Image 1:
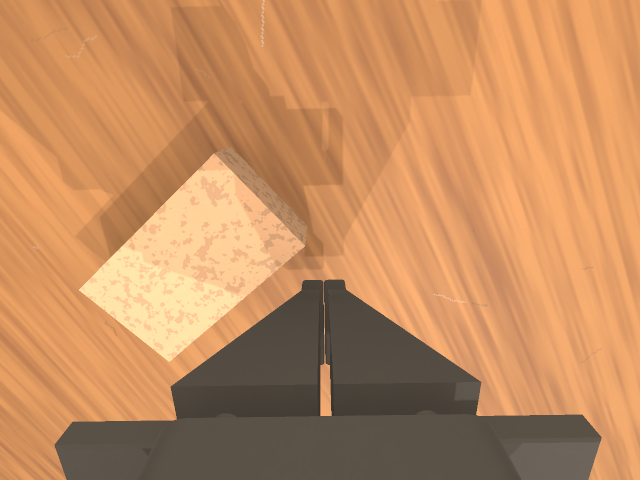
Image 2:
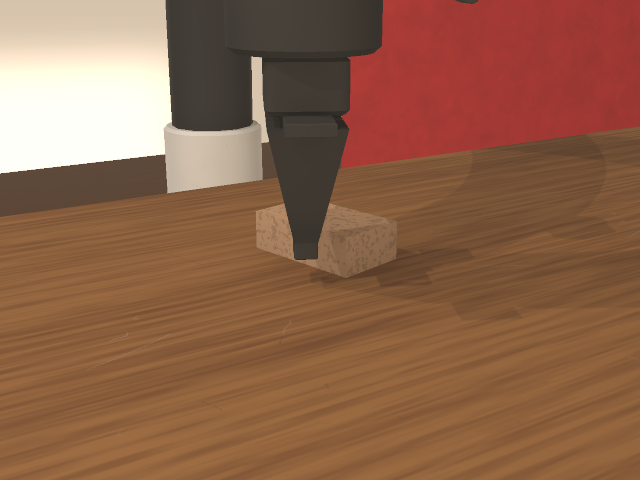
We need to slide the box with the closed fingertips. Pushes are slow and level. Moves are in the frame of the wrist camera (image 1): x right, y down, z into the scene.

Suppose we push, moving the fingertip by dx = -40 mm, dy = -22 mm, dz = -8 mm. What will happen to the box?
It slides, and turns counterclockwise by about 35° (seen from above).
